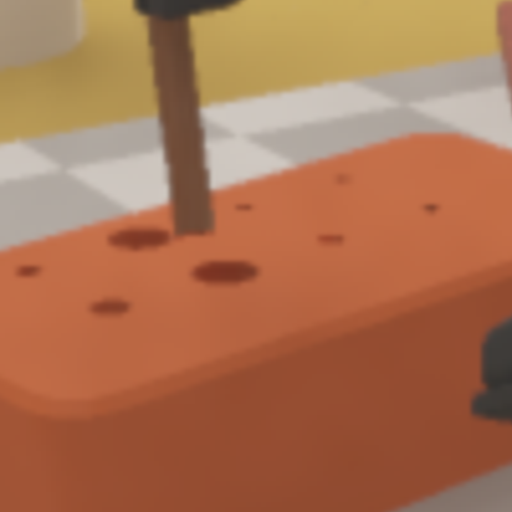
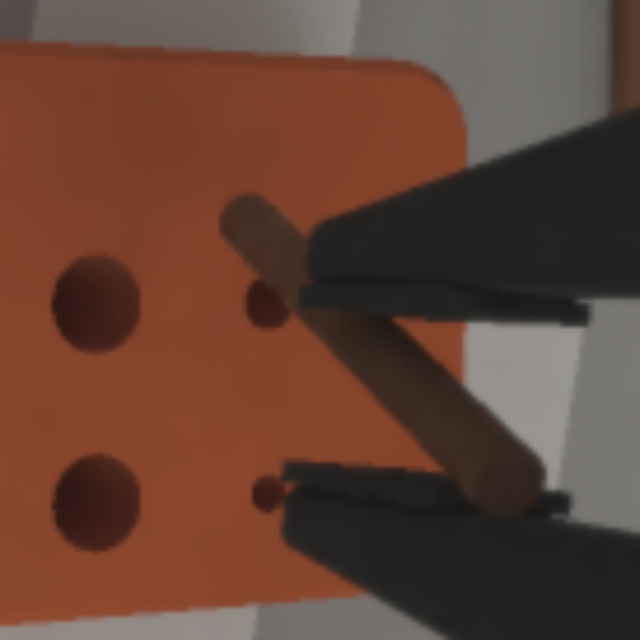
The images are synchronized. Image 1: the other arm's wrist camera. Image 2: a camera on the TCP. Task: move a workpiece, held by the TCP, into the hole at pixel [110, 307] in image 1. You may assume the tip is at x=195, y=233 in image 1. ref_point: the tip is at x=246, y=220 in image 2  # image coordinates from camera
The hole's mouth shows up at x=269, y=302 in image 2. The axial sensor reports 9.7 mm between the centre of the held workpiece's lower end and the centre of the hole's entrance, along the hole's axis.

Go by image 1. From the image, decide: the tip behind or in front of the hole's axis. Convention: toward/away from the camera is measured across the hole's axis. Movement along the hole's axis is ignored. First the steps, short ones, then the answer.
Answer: Image 1: tip at x=195, y=233, hole at x=110, y=307
Image 2: tip at x=246, y=220, hole at x=269, y=302
Let g be the gap along the axis, d the offset away from image 1's camera, and s the offset to the right in image 1
s ≈ 11.4 mm
In image 1 it looks 8.5 mm out along the axis: 0.94 g + 0.35 d - 0.01 s = 8.5
In image 2 it looks -7.5 mm across the axis (down is positive): 0.82 d - 0.57 s = -7.5
Solving: g = 9.6 mm, d = -1.2 mm
Final answer: In front
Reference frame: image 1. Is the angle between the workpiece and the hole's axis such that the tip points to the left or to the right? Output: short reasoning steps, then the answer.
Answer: Tip at x=195, y=233
20 mm back along its center line: x=174, y=70
If it were straight, that would be at x=190, y=72
The difference has a component of 15.0 px to the left
At about 8.07 px/mm, that's 15.0 / 8.07 = 1.9 mm
Its rear end leans asin(1.9 / 20) = 5° that way, so its tip points to the right
Final answer: Right
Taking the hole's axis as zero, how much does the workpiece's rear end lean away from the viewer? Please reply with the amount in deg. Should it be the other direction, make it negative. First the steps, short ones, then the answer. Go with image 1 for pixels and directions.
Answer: If it were straight, the workpiece would be seen about 71° from end-on
It's seen about 94° from end-on
Its rear end leans 94 - 71 = 23° away from the viewer, so its tip points toward the viewer
Final answer: 23
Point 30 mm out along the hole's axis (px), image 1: x=97, y=71
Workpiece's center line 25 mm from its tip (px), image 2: x=350, y=324
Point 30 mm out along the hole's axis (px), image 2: x=453, y=306
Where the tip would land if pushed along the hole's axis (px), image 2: x=195, y=223
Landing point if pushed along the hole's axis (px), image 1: x=197, y=307
